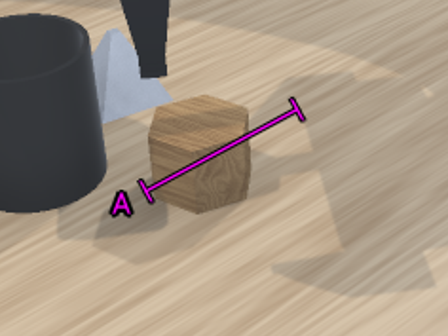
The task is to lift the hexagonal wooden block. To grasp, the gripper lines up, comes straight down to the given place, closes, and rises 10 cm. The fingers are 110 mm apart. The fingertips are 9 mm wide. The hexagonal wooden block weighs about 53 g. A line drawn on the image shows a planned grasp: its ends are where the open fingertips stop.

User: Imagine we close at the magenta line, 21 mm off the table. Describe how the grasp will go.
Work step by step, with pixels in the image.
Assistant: Open fingertips: (145, 191) and (297, 109)
Way in: clear.
The fingers overlap it by 19 mm from their tips.
Width at the pads: 52 mm
Once gripped, the pads press on it about 5° from head-on.
Weight: about 53 g
Center of mass: (201, 153), 8 mm horizontally from the middle of where it's gripped
The pads can hold that.
Answer: It's held firmly, and lifts cleanly.
